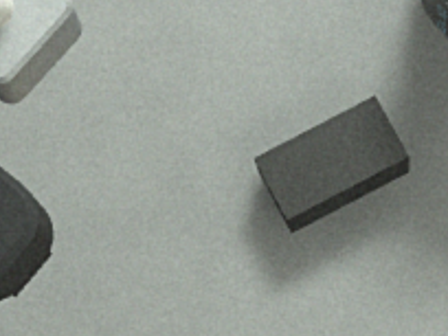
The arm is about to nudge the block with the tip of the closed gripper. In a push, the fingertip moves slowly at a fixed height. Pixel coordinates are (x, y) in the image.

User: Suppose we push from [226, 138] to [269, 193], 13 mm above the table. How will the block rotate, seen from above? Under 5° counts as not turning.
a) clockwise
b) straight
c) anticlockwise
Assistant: c
